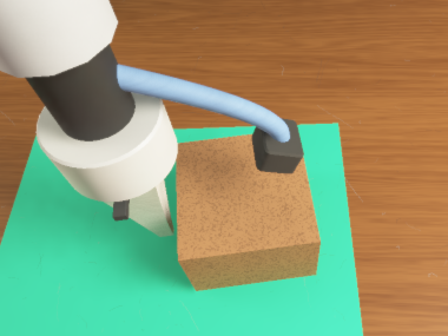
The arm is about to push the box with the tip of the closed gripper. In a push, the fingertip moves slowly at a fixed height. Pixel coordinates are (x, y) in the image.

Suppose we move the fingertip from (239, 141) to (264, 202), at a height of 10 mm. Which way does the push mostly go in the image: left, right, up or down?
down

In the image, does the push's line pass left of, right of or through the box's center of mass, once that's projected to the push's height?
Right of it

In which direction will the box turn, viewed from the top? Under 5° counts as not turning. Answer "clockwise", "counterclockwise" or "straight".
clockwise
